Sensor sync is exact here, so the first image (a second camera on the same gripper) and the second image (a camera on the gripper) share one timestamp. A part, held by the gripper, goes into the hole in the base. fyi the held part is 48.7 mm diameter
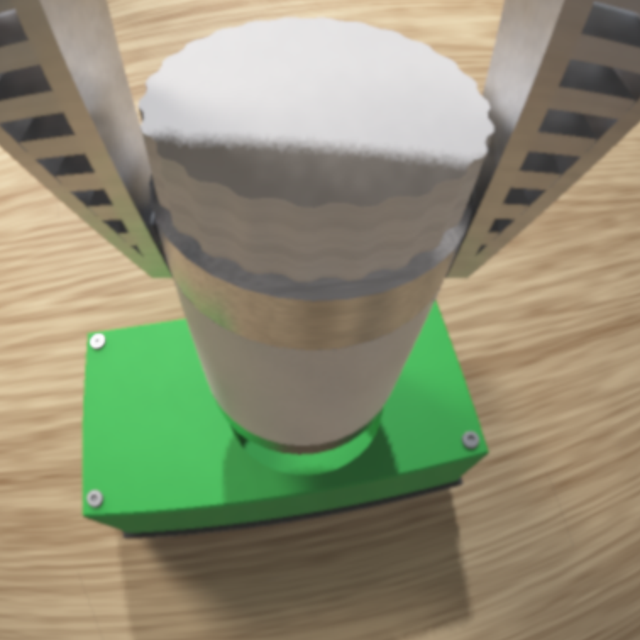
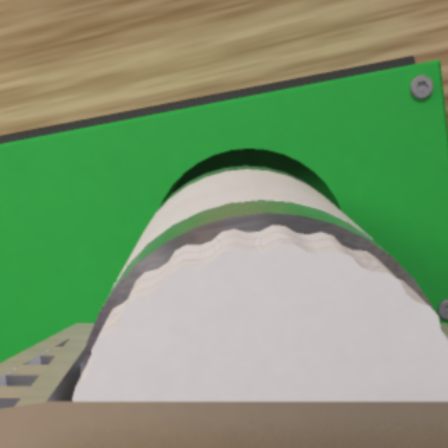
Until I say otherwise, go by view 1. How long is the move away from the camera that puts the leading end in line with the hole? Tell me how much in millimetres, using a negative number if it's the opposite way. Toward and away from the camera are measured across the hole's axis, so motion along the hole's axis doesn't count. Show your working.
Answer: Leading end at (300, 369), hole at (304, 397)
Gap along the axis ≈ 24.0 mm
Pushed straight in, it lands at (303, 401)
Its miss has a component of 3.9 px toward the camera
Scale that way ≈ 2.94 px/mm
Offset = 3.9 / 2.94 = 1.3 mm
So: +1.3
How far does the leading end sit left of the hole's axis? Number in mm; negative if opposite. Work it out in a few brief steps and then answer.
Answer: Leading end at (300, 369), hole at (304, 397)
Gap along the axis ≈ 24.0 mm
Pushed straight in, it lands at (303, 401)
Its miss has a component of 1.7 px left
Scale that way ≈ 3.19 px/mm
Offset = 1.7 / 3.19 = 0.5 mm
So: +0.5
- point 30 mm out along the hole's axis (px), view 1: (301, 354)
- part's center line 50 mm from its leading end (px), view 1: (307, 249)
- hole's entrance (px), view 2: (250, 248)
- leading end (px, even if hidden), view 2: (246, 275)
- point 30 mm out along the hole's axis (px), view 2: (248, 276)
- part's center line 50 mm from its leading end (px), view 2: (259, 348)
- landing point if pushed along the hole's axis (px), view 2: (248, 253)
